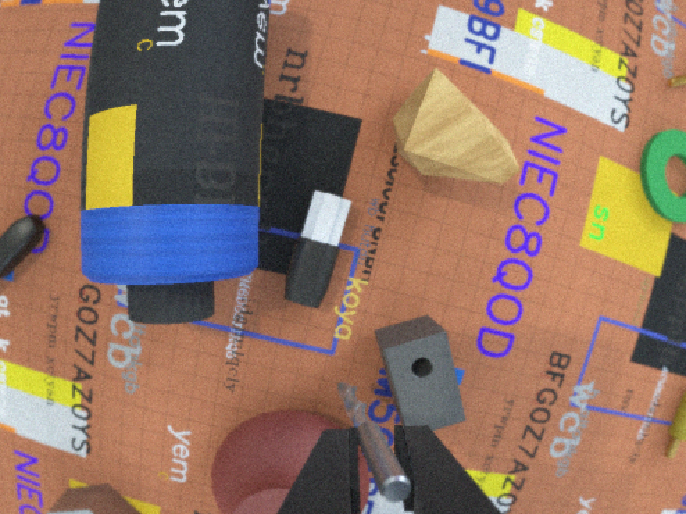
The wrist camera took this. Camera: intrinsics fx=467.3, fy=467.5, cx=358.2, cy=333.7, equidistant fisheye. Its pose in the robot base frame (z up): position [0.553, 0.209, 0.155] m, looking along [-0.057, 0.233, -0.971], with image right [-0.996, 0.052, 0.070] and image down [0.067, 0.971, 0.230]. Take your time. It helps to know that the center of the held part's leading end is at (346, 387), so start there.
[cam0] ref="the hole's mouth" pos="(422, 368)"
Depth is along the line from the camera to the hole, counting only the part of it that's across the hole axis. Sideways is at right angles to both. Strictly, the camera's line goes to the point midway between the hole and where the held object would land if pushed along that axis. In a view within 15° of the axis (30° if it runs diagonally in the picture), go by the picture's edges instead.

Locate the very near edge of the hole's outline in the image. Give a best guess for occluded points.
(418, 359)
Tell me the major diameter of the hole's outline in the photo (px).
21
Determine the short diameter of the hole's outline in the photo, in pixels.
19
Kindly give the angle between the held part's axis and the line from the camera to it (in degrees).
20
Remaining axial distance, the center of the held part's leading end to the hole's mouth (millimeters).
2.8 mm
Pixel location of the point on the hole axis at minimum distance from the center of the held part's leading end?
(424, 371)
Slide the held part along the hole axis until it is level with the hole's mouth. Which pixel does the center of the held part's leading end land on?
(345, 384)
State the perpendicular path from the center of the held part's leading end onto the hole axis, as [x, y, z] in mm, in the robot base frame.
[-22.7, -3.2, 0.0]
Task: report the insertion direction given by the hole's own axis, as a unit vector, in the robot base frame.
[0.00, 0.00, -1.00]
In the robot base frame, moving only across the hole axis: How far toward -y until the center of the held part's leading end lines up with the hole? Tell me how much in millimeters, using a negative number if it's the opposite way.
+3.2
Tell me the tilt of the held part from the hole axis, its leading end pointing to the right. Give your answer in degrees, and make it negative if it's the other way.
-6
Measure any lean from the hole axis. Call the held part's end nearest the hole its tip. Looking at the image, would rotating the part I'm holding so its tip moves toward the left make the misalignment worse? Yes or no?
Yes
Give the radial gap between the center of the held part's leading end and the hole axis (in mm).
22.9
